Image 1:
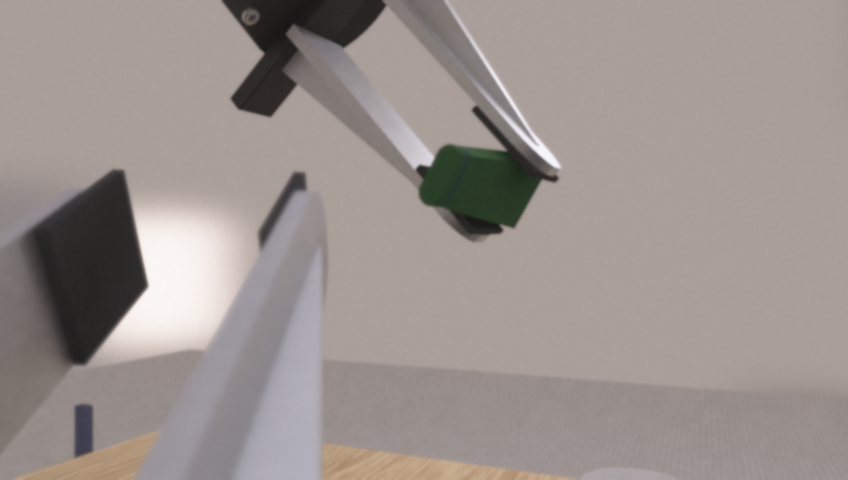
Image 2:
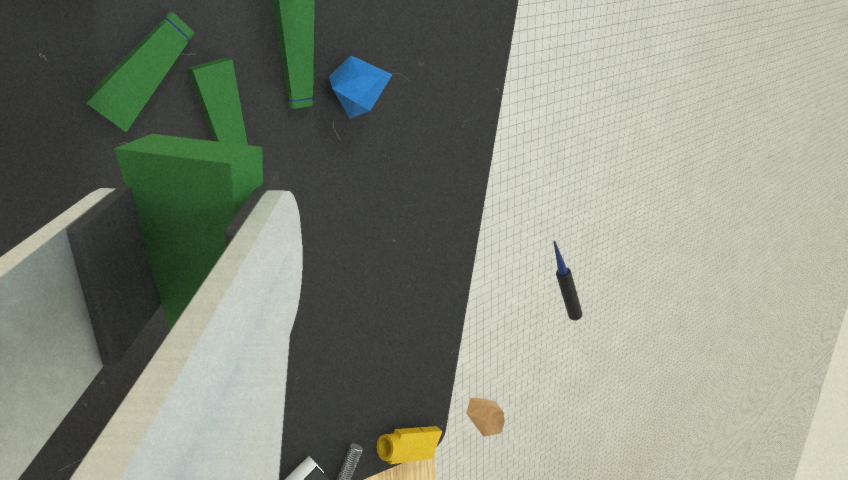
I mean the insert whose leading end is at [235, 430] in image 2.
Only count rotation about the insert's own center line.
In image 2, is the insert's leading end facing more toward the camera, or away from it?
Away
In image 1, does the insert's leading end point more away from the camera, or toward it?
Toward
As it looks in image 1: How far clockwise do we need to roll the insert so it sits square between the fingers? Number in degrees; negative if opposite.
18
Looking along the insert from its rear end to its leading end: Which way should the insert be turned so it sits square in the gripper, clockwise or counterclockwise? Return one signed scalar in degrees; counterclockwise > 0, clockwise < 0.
18
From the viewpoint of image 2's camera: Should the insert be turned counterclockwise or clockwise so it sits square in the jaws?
Counterclockwise
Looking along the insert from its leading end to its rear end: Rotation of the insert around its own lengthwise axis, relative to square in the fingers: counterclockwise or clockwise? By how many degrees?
Counterclockwise, 18 degrees
